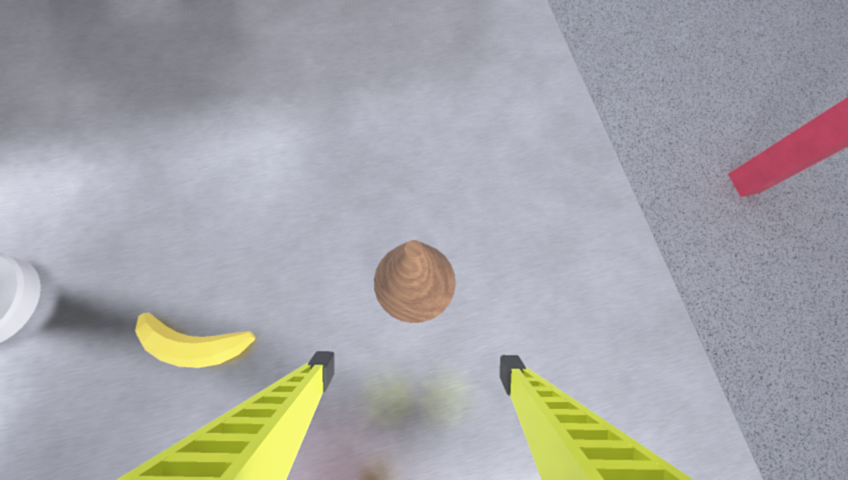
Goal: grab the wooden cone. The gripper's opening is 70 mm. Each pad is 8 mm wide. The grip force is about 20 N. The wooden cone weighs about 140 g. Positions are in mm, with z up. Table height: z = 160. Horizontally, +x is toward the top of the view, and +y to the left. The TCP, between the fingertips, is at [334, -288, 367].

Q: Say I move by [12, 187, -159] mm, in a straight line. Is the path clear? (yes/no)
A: yes

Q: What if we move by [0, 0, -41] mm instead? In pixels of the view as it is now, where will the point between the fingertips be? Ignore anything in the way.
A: [416, 365]

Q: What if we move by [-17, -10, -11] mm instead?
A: [440, 407]

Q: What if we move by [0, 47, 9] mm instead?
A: [299, 364]

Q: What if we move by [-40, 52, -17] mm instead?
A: [295, 462]
